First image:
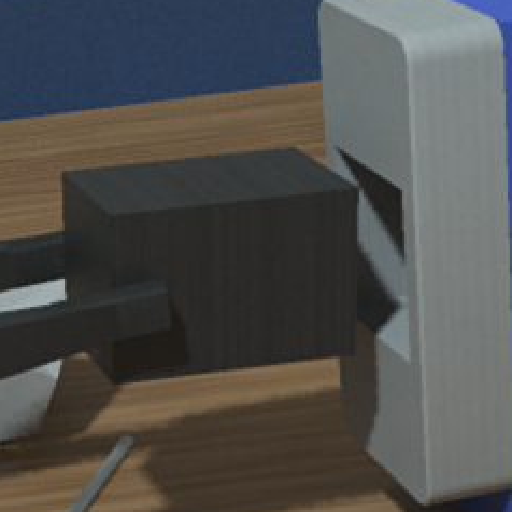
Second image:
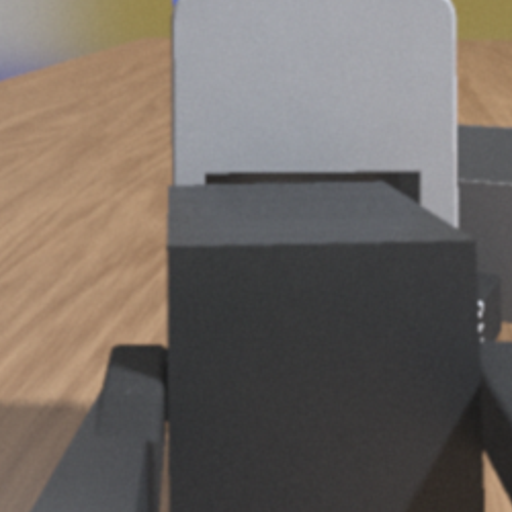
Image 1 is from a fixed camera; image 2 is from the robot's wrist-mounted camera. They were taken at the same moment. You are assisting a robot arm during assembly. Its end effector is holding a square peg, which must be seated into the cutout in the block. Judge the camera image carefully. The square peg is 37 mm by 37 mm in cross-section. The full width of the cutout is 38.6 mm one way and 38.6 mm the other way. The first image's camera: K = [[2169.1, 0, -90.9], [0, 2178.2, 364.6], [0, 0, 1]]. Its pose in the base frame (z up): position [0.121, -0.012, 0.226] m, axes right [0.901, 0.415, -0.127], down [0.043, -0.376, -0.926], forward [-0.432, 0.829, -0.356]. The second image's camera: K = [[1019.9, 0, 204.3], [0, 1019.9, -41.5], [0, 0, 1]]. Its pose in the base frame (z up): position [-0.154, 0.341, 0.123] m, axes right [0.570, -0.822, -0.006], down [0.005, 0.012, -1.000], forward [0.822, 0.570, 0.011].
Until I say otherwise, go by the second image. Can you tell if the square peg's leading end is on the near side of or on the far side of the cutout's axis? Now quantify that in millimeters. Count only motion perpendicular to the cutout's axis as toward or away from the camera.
near side, 2.3 mm
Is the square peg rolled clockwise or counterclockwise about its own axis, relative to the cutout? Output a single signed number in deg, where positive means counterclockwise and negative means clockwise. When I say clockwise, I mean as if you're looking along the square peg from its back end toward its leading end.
0
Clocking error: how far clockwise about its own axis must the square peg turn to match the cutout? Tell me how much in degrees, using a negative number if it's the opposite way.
0
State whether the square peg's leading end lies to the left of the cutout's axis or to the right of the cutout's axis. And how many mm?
left, 6.7 mm
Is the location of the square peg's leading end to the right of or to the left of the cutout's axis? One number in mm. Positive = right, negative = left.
-6.7
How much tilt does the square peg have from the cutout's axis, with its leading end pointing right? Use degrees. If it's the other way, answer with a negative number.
-3
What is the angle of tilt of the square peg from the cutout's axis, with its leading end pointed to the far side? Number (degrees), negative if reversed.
4
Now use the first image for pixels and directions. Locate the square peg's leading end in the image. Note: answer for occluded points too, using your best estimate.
(324, 248)
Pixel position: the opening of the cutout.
(371, 251)
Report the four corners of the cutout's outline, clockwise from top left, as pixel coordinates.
(334, 145), (401, 189), (410, 363), (343, 307)
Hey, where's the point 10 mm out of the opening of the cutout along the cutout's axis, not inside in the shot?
(327, 259)
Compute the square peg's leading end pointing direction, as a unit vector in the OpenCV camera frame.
[0.98, -0.12, 0.17]
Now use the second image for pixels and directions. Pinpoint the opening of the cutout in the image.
(313, 280)
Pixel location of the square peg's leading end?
(278, 293)
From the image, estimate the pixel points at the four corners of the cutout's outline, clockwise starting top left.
(205, 172), (420, 170), (422, 387), (206, 389)
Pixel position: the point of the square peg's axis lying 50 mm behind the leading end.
(320, 392)
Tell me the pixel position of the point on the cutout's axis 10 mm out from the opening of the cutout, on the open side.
(320, 298)
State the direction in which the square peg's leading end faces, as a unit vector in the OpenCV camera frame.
[-0.03, 0.09, 1.00]
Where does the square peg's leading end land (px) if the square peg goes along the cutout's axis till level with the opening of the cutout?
(274, 279)
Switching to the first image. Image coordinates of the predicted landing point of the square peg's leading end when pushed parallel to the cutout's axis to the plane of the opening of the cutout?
(359, 241)
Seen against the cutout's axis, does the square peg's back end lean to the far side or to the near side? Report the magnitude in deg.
near side, 3 deg
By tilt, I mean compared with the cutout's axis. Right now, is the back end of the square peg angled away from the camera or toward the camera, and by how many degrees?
Toward the camera, 3 degrees
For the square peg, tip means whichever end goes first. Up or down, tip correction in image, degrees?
Up 4°
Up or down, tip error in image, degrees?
Down 4°
